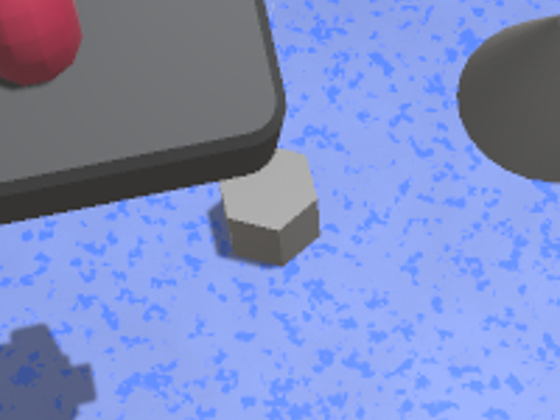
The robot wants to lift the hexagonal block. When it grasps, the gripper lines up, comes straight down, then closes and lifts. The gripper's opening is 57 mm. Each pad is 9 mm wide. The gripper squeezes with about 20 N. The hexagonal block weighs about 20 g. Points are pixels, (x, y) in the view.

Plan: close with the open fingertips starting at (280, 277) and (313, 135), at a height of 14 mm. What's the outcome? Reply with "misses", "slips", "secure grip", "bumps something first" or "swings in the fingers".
secure grip
